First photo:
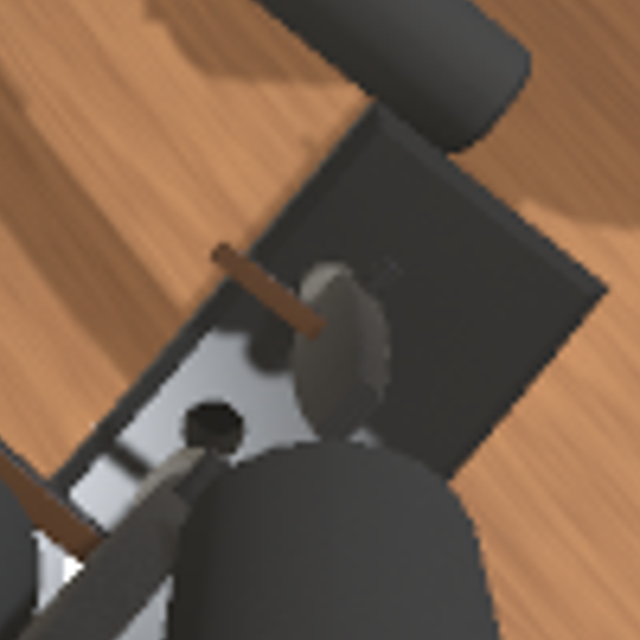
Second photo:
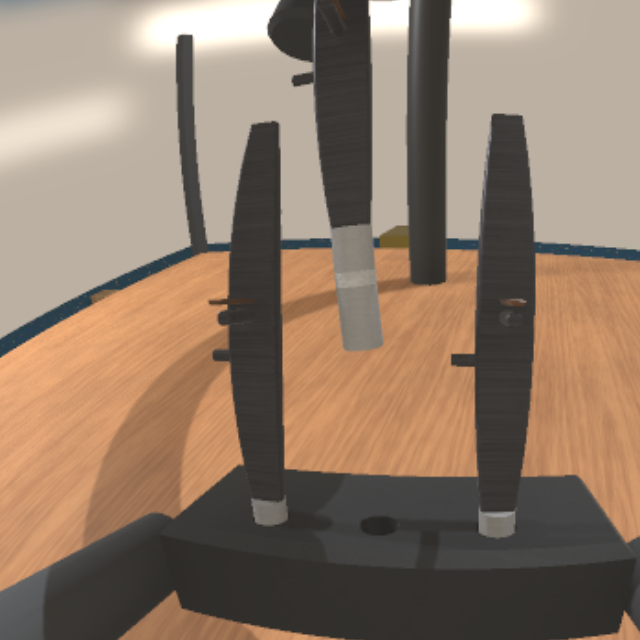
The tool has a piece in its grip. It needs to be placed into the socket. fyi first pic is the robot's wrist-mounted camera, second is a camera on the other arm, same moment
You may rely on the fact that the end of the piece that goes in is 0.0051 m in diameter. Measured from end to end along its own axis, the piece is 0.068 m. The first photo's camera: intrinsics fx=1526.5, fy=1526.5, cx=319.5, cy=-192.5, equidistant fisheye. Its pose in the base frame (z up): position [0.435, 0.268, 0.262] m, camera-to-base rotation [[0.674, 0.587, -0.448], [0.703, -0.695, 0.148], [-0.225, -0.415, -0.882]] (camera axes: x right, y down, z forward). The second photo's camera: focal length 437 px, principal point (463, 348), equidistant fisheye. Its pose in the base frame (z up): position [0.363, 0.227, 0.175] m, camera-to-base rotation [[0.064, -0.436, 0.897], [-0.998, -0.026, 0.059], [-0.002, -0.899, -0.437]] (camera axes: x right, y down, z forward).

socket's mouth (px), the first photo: (212, 430)
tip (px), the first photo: (192, 480)
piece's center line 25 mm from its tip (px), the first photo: (158, 524)
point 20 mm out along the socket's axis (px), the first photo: (197, 482)
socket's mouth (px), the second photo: (379, 525)
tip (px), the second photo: (363, 347)
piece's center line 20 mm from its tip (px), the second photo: (347, 186)
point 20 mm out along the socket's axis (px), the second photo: (373, 387)
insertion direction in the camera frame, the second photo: [-0.02, 0.99, 0.11]
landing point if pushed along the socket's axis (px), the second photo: (370, 528)
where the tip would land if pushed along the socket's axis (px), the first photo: (212, 414)
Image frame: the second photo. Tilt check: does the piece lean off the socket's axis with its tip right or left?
right
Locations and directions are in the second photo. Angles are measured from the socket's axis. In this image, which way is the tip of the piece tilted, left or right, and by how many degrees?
Right, 7 degrees
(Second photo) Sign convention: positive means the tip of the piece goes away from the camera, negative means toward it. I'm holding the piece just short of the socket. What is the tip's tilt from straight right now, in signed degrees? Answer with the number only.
4
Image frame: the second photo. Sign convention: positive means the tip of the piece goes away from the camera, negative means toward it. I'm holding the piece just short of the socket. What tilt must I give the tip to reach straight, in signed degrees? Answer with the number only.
-4
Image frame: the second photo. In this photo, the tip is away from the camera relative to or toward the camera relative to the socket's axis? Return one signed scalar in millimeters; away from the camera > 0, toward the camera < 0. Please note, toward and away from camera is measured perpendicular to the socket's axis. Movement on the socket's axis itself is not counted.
-0.7
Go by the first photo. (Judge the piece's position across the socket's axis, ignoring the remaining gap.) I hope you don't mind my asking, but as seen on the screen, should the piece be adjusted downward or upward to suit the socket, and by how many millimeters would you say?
Downward, 1.5 mm
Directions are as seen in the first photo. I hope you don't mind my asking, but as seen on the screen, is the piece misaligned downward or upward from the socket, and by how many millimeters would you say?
Upward, 1.5 mm
